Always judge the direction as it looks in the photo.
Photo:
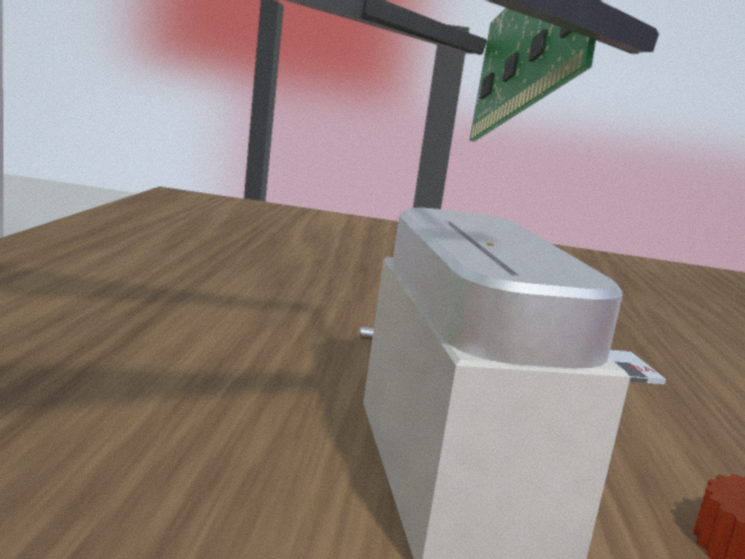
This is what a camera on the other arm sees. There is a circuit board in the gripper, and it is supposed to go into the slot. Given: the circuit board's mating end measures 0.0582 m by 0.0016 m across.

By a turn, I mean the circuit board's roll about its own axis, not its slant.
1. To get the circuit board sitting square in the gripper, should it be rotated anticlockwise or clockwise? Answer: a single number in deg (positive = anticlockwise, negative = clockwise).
-11
